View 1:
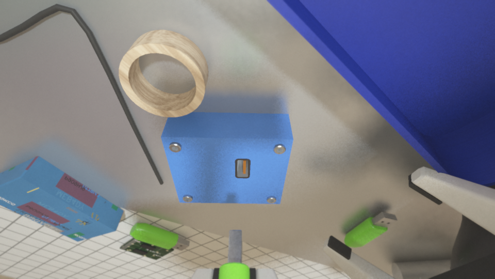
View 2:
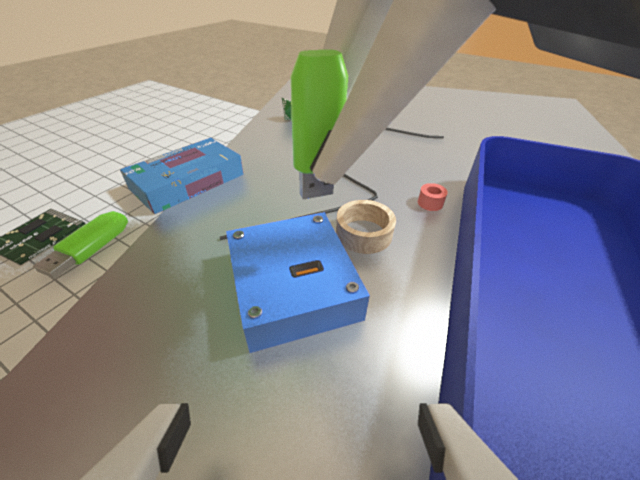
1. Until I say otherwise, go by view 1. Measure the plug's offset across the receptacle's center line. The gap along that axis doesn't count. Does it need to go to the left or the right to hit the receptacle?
right
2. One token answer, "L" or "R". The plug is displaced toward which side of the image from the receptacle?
L
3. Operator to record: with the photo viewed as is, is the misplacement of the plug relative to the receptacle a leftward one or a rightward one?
Leftward
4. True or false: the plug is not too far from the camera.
True
